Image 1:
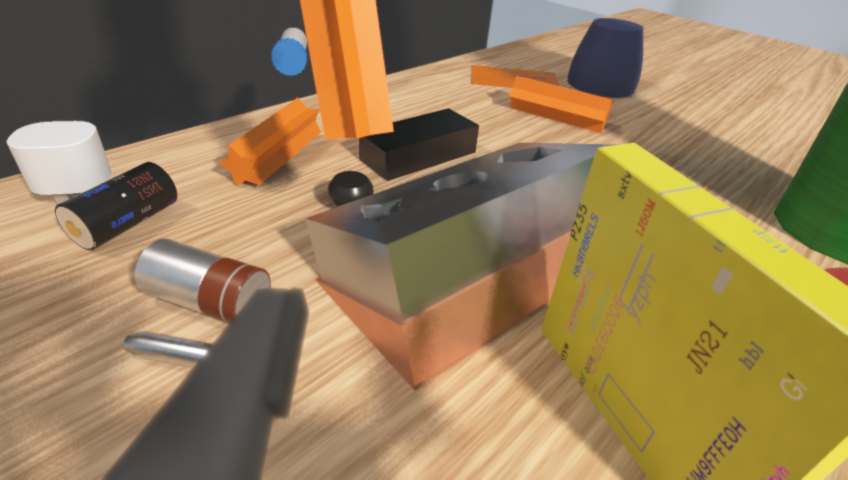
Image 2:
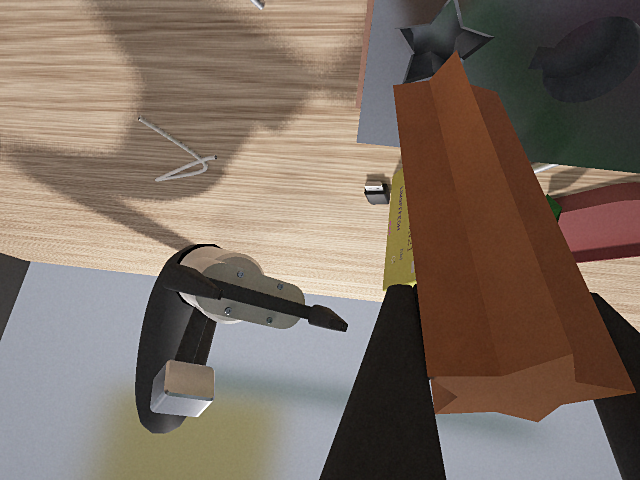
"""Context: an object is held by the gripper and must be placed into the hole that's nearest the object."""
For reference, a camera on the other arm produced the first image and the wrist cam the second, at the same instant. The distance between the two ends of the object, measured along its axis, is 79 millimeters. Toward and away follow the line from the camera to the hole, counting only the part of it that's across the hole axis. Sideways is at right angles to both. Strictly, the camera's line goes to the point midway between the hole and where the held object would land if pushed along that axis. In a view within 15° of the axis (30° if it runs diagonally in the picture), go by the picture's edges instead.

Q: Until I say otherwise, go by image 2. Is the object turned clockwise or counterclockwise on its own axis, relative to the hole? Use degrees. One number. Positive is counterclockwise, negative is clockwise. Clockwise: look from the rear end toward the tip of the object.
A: 0
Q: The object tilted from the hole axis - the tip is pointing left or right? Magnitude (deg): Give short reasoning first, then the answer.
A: Tip at (440, 104)
50 mm back along its center line: (476, 240)
If it were straight, that would be at (457, 239)
The difference has a component of 18.1 px right
At about 5.49 px/mm, that's 18.1 / 5.49 = 3.3 mm
Its rear end leans asin(3.3 / 50) = 4° that way, so its tip points left
Final answer: 4 degrees left
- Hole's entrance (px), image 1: (380, 210)
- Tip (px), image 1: (360, 134)
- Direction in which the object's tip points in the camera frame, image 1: [0.12, 0.95, 0.30]
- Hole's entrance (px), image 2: (439, 49)
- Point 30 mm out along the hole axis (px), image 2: (446, 94)
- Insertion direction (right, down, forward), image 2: [0.13, -0.76, 0.64]
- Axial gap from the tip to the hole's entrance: 34.1 mm
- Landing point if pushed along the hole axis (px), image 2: (433, 50)
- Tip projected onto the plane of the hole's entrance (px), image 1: (377, 211)
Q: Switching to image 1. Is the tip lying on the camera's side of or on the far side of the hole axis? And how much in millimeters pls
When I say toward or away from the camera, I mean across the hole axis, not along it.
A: 1.6 mm to the camera's side
